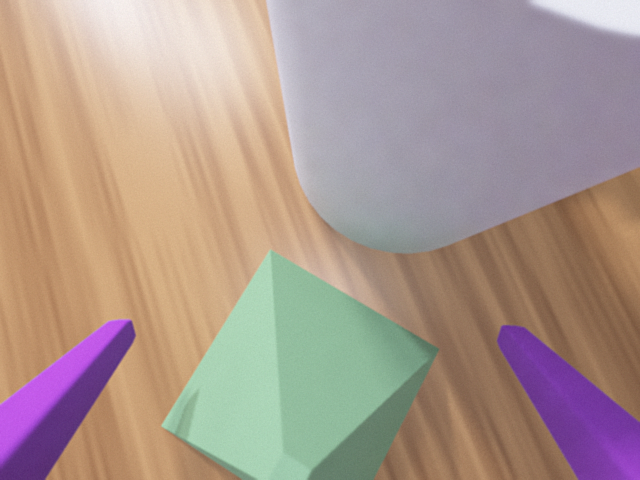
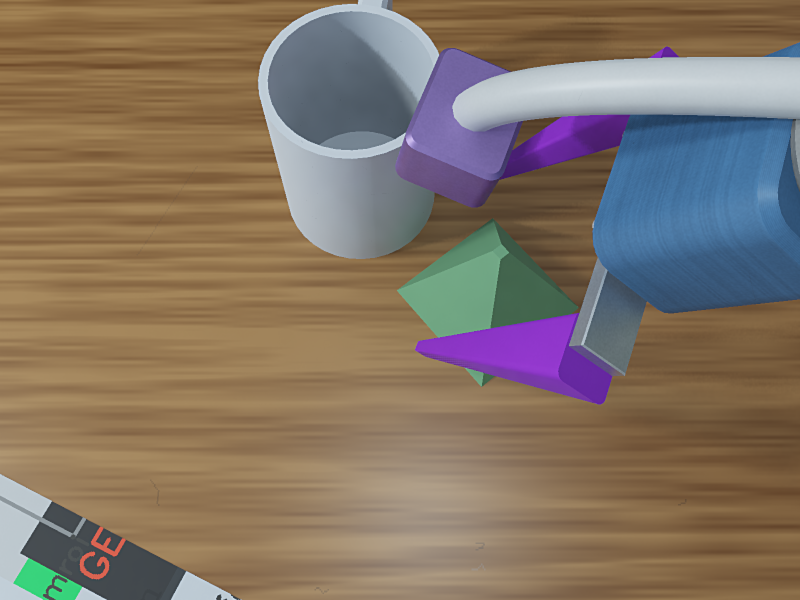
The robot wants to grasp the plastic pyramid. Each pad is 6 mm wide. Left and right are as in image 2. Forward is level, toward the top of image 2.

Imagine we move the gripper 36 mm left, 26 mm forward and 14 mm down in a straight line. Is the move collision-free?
No.
